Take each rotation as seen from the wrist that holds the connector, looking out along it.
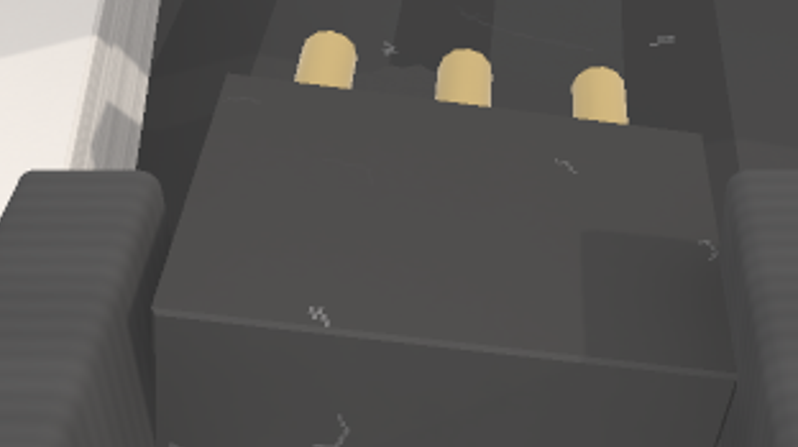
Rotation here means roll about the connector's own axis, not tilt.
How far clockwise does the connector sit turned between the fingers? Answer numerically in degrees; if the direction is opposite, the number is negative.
9
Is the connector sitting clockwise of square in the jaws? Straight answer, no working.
Yes
